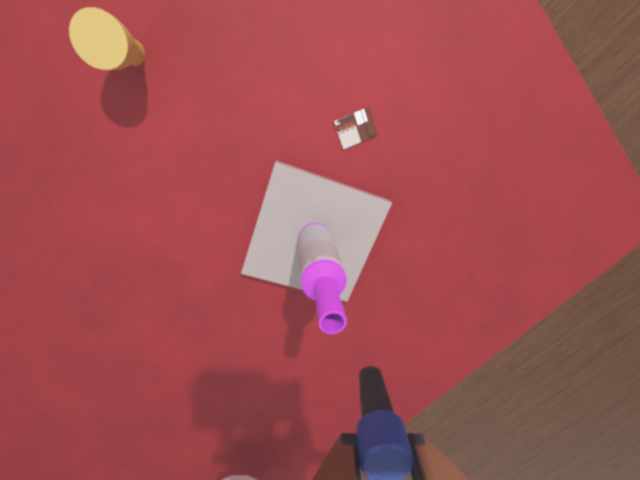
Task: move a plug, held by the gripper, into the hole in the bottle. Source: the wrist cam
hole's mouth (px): (332, 322)
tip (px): (370, 375)
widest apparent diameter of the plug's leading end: 23 px
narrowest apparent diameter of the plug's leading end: 18 px
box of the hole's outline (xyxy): [321, 313, 344, 332]
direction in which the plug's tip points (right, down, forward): [0.01, -0.33, 0.94]
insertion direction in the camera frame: [-0.10, -0.38, 0.92]
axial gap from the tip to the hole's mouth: 42 mm
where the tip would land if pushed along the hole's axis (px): (351, 316)
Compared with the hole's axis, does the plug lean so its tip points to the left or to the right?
right
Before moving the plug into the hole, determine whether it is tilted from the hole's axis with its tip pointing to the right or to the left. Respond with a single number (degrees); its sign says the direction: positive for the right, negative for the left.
5
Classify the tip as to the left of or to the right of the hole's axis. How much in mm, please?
right, 11 mm
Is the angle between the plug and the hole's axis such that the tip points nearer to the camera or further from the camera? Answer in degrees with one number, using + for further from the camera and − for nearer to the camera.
5
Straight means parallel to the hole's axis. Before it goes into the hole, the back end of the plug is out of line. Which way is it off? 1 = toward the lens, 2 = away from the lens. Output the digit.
1
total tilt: 7 degrees
